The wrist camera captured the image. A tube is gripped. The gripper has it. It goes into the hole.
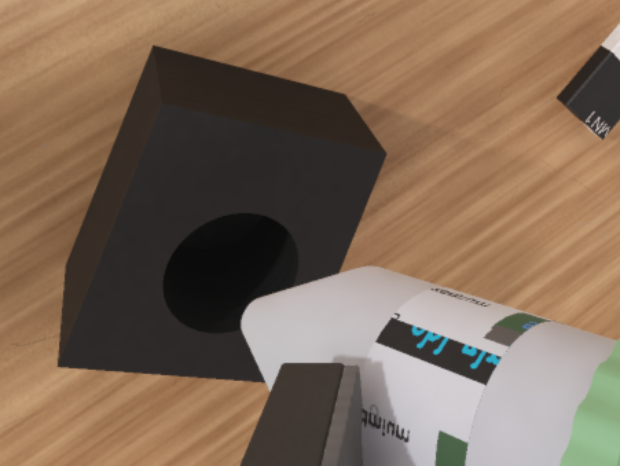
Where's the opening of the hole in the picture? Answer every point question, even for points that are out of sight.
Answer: (233, 273)
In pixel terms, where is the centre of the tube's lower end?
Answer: (258, 317)
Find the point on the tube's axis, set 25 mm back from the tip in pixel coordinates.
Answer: (352, 357)
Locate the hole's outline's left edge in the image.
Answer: (164, 299)
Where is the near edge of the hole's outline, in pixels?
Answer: (218, 217)
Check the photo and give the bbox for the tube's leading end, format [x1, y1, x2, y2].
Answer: [241, 297, 274, 338]
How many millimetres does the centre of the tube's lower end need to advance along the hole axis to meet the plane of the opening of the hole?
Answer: 39 mm
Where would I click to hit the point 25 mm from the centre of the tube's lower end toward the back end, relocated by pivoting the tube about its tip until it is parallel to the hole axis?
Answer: (284, 415)
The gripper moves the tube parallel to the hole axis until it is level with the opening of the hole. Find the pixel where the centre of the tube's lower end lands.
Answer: (230, 213)
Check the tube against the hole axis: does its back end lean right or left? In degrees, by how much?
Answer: 29 degrees right
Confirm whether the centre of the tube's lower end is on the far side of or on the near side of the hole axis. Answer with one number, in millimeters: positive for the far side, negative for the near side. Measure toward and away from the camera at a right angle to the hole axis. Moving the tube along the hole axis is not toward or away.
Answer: -14
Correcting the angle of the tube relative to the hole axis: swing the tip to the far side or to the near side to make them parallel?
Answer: Near side
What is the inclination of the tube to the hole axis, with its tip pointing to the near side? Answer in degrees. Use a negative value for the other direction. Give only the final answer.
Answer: -6
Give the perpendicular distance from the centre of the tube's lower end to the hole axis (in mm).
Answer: 15
